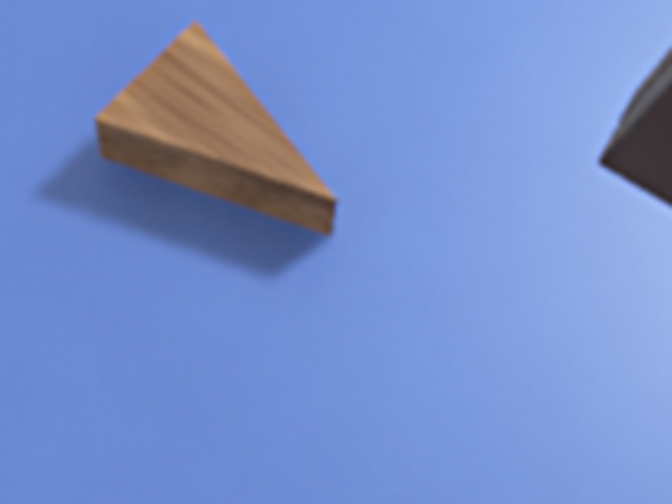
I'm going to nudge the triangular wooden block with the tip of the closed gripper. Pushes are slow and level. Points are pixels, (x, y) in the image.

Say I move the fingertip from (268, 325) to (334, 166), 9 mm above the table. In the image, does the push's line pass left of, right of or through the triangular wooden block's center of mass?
Right of it

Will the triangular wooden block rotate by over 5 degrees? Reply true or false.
true
